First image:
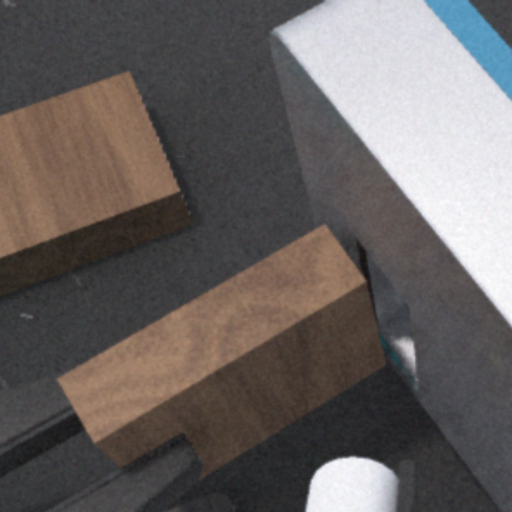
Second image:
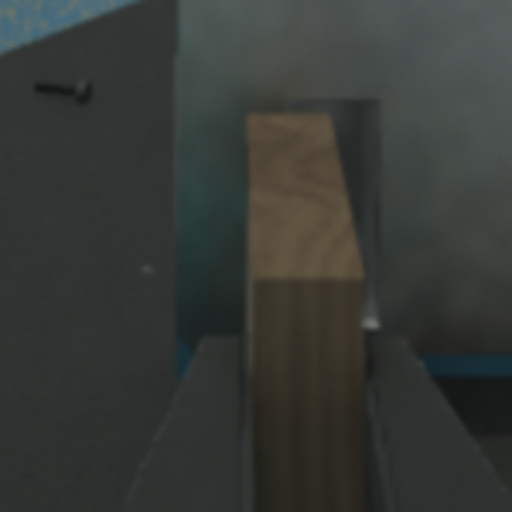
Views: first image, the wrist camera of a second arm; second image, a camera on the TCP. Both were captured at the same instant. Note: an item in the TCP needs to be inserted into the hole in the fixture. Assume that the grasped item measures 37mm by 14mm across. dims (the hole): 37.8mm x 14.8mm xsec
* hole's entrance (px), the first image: (389, 321)
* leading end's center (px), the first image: (357, 299)
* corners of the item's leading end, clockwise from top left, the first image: (325, 223), (366, 281), (386, 364), (350, 314)
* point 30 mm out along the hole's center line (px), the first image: (255, 406)
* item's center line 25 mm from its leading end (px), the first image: (245, 366)
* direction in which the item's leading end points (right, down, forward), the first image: [0.83, -0.53, 0.19]
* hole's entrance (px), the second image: (331, 213)
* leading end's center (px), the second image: (288, 222)
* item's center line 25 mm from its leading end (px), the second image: (296, 301)
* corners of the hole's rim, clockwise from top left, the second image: (290, 104), (375, 104), (373, 321), (288, 322)
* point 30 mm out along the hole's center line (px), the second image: (354, 303)
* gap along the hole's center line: 2 mm
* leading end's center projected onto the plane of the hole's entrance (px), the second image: (287, 216)
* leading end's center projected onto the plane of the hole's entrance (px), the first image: (367, 293)

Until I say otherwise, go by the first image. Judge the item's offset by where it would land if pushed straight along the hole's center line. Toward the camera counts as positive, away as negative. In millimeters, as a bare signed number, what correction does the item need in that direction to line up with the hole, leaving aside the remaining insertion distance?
4

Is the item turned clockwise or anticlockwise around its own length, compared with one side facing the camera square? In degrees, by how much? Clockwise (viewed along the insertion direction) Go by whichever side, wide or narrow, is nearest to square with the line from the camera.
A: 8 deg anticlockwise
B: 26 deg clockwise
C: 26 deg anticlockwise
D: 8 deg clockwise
C

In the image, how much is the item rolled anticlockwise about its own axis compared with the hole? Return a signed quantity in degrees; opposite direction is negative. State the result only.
0

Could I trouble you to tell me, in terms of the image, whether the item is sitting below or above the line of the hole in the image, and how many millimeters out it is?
Above, 7 mm

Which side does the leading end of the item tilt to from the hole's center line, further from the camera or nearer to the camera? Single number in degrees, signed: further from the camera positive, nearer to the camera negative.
-2

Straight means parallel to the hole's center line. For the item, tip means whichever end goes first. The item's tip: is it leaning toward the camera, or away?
toward
